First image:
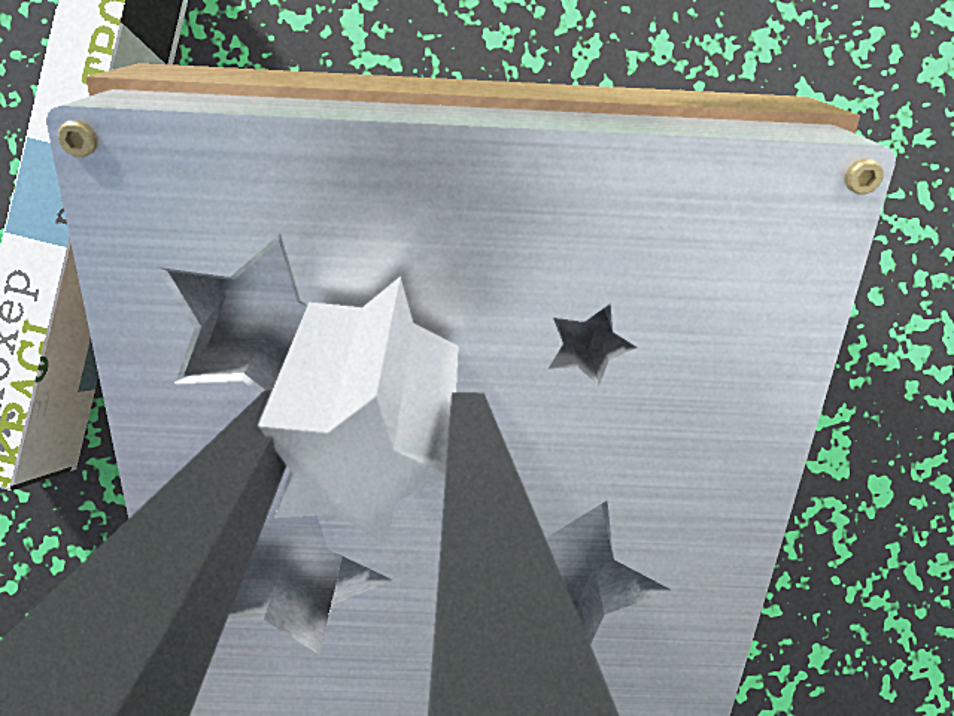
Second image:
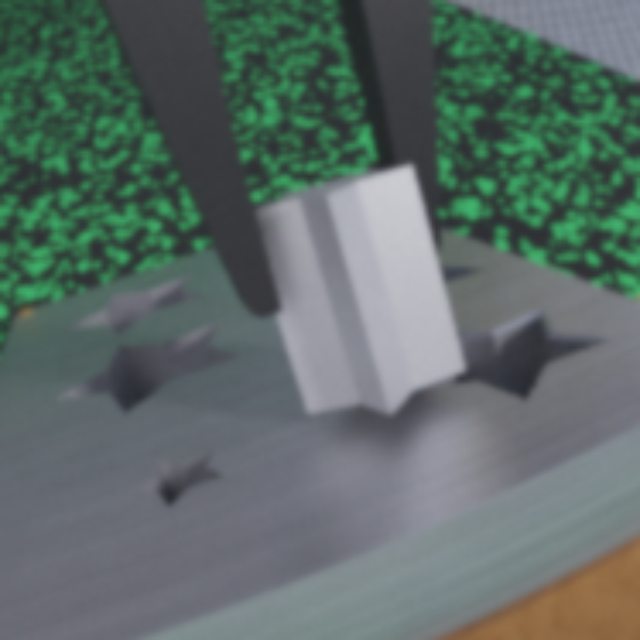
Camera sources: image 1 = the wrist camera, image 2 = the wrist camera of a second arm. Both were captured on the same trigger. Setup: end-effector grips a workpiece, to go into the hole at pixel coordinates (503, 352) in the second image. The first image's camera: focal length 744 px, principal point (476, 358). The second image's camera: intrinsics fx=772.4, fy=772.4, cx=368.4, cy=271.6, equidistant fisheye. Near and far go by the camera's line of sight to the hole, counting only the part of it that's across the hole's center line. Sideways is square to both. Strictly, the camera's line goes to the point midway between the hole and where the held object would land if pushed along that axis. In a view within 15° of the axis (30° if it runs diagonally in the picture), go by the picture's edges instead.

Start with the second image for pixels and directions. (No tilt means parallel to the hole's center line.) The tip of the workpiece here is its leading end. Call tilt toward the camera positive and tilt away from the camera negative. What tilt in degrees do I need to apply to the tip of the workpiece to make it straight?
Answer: -5°
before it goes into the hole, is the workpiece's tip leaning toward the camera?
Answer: yes
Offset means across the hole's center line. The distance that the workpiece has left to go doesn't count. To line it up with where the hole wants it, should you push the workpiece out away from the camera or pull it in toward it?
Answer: Push out
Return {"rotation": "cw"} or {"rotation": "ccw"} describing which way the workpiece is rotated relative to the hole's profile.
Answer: {"rotation": "ccw"}
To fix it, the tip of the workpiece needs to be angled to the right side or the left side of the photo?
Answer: It needs to be angled to the left side.
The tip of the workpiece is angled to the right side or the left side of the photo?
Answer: It is angled to the right side.
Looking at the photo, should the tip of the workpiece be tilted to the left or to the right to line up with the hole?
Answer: To the left.
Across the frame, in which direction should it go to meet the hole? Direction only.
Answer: right
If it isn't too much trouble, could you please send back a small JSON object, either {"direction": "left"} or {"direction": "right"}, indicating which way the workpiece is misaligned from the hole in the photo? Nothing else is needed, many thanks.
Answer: {"direction": "left"}
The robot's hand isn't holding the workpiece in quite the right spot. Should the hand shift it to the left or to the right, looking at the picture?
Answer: It should shift it to the right.
